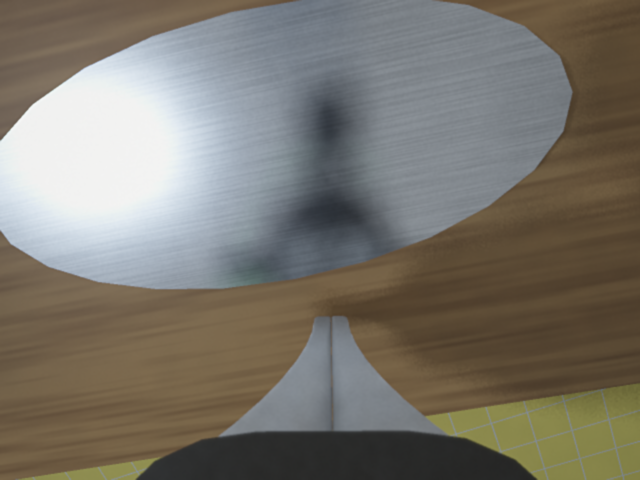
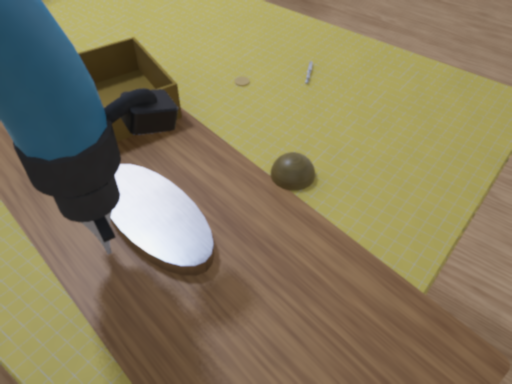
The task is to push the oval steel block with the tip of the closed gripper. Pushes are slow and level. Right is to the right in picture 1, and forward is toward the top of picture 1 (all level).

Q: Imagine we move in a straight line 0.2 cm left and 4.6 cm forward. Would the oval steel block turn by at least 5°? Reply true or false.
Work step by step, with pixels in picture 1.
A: The push goes from (331, 320) to (327, 195).
In picture 1, it goes mostly up.
The center of mass is at (269, 154).
The push's line passes right of the center of mass.
Pushing up, right of the center of mass, turns it counterclockwise.
Answer: true
